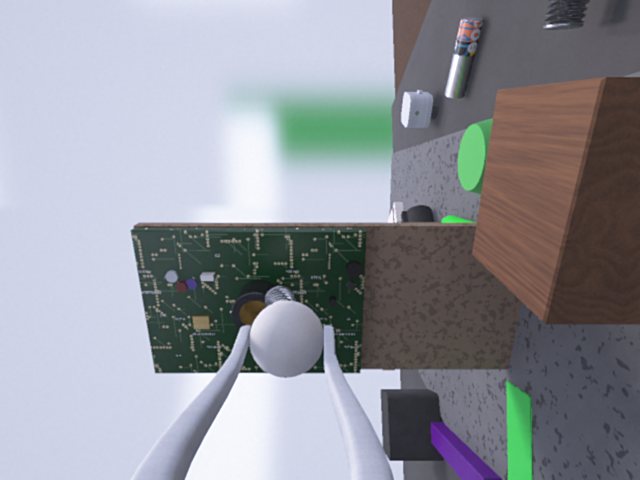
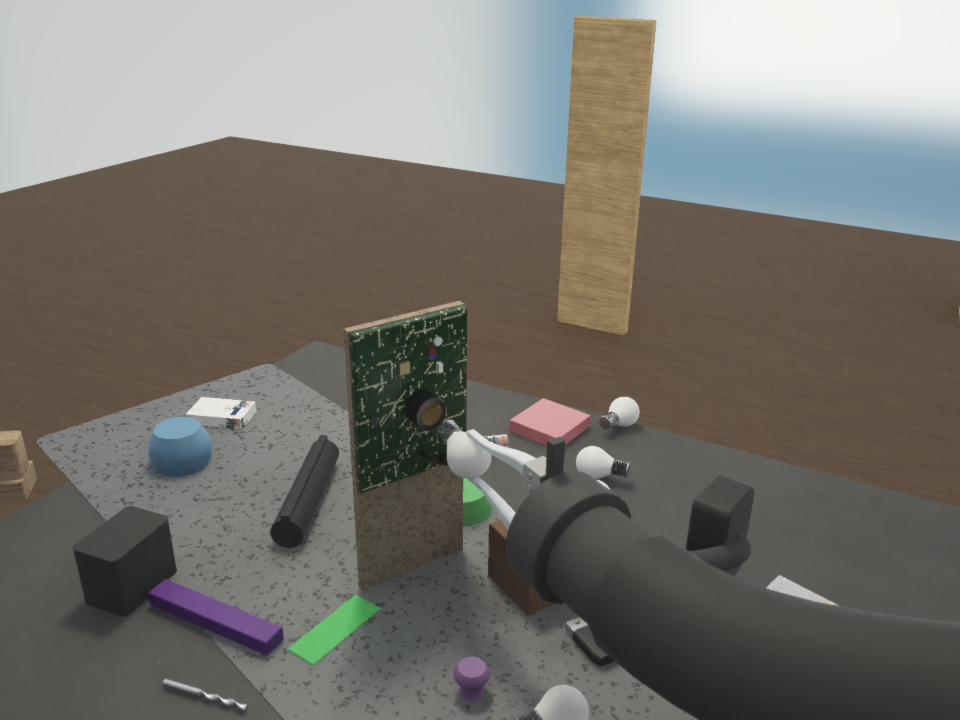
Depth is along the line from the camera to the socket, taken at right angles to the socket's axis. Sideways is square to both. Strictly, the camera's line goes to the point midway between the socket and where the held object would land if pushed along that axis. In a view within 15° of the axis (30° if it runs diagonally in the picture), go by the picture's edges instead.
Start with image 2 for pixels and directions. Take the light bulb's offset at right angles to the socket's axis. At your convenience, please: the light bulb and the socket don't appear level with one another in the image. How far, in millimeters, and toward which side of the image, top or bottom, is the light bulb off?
Toward the bottom, 0.8 mm
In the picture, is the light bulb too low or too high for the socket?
It's too low in the picture.
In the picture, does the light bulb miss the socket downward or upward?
It misses downward in the picture.
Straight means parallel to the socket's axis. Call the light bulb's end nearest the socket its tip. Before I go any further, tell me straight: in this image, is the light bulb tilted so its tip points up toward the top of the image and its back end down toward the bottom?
Yes
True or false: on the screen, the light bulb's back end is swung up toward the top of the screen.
False
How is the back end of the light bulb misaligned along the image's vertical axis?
Tilted down
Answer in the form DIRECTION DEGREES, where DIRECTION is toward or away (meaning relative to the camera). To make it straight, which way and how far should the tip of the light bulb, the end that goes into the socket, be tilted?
away 6
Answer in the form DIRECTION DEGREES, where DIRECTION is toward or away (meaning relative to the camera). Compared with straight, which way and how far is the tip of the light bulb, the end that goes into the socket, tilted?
toward 6
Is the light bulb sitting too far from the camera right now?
Yes
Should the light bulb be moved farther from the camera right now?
No
